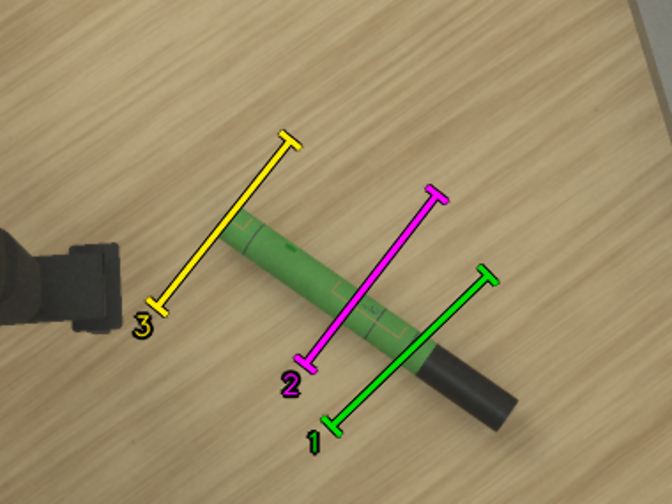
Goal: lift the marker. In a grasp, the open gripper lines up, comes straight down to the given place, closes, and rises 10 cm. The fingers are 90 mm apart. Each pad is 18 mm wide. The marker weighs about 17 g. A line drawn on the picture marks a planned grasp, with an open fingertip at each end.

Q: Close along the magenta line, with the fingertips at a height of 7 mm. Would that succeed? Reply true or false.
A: true
